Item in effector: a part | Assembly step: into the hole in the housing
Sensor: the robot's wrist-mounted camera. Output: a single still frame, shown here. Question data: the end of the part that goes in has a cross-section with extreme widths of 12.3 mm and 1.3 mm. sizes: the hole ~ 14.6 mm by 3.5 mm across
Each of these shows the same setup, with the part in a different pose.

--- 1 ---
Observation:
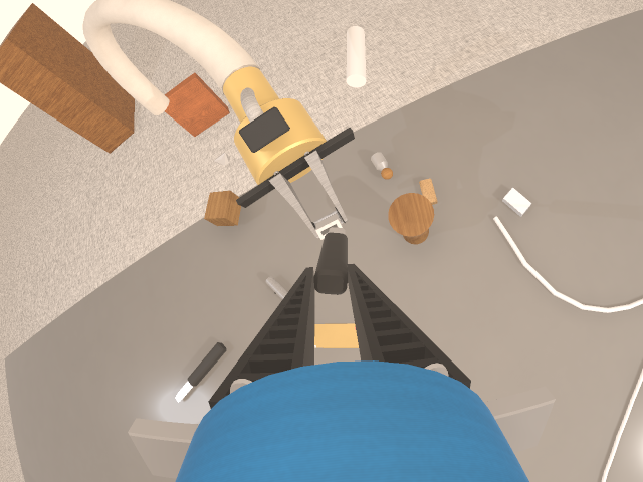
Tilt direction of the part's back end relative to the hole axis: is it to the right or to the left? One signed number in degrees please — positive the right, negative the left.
-4
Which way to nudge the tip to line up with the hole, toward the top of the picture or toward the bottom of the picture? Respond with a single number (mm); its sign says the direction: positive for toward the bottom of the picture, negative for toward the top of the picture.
+4.2
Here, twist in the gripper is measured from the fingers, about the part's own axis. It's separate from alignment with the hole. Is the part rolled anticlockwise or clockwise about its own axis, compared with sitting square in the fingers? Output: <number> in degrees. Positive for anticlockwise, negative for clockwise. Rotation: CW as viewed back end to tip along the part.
-8
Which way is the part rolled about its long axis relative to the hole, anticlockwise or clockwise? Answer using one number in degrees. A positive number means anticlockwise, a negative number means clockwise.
-31
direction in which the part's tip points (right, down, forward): [0.08, -0.26, 0.96]

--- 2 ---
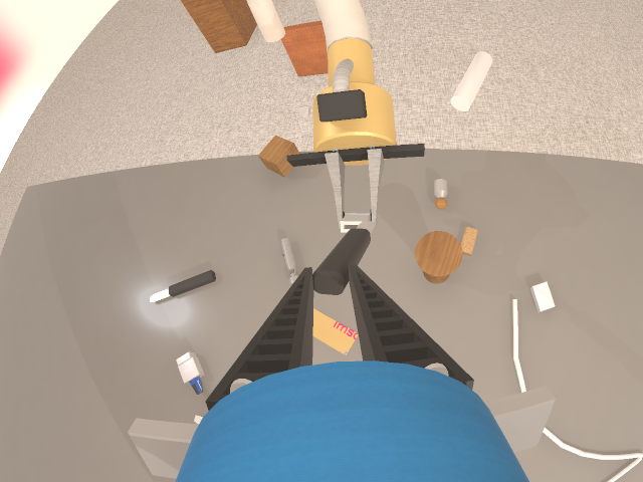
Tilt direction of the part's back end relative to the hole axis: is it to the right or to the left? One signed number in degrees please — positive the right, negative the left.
-3
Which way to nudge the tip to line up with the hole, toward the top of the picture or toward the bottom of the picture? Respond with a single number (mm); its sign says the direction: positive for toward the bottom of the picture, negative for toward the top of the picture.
+7.0
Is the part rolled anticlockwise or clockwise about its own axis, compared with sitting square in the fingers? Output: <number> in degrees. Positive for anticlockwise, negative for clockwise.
-2
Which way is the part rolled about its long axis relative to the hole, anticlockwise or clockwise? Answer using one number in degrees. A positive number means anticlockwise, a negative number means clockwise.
+1
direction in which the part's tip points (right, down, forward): [0.31, -0.30, 0.90]

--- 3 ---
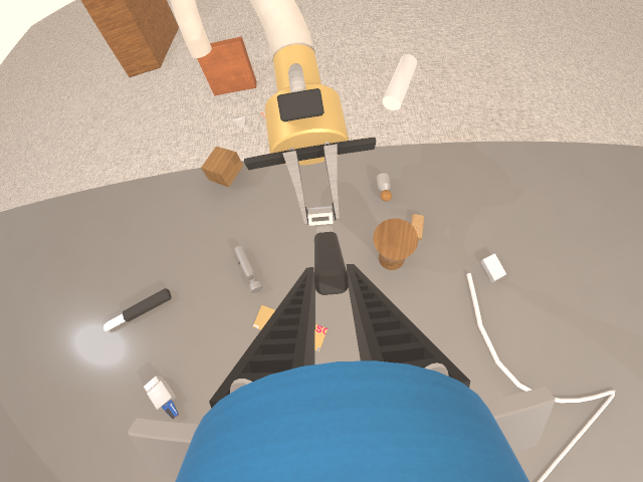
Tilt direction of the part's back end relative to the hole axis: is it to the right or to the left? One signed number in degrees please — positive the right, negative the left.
+1
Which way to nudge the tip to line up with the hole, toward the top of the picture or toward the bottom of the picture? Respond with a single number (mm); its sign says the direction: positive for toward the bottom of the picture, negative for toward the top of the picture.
-2.9
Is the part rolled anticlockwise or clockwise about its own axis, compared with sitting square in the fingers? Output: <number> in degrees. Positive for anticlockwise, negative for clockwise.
0
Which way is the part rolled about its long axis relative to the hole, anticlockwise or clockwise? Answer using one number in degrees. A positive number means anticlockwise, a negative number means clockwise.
0
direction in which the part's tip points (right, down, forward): [-0.01, -0.27, 0.96]
